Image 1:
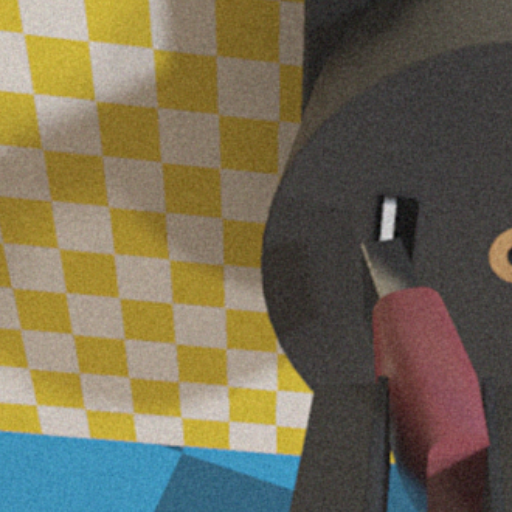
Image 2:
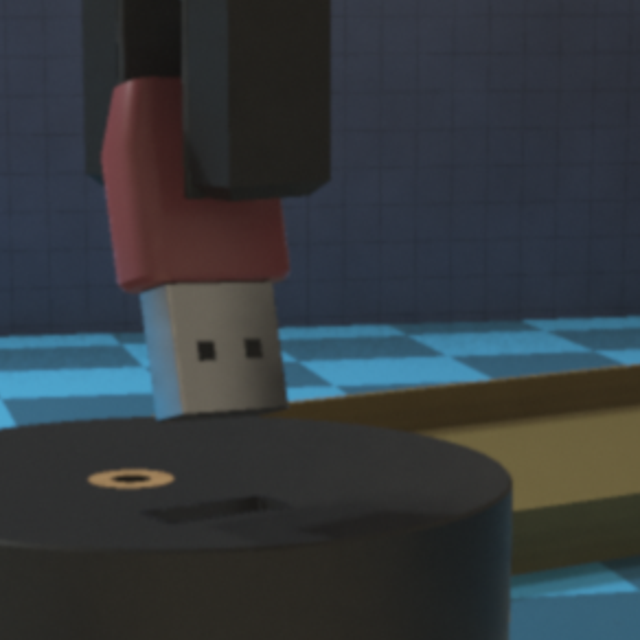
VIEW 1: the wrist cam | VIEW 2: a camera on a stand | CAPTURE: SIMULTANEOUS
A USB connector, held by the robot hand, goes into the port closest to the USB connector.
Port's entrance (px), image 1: (393, 241)
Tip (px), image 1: (381, 282)
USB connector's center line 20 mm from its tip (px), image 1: (426, 403)
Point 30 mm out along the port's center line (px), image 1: (376, 407)
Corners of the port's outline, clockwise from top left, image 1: (376, 193), (420, 198), (409, 286), (368, 282)
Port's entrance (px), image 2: (216, 509)
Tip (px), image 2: (223, 416)
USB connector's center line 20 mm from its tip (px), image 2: (195, 198)
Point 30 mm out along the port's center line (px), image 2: (214, 179)
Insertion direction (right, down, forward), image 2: [0.00, 0.98, 0.21]
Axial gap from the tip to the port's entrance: 9 mm
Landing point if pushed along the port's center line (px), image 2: (224, 510)
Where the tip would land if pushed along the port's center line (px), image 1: (386, 242)
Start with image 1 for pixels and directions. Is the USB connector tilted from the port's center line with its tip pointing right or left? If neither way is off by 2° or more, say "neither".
Left
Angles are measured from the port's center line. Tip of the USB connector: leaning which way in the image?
Left
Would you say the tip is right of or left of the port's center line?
Left
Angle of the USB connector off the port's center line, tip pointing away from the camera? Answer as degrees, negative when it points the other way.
-1
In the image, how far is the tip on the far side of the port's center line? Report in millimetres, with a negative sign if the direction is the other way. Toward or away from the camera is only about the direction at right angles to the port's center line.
0
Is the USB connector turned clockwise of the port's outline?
No.
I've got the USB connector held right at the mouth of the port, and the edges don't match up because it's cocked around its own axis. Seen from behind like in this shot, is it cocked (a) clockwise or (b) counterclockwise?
b
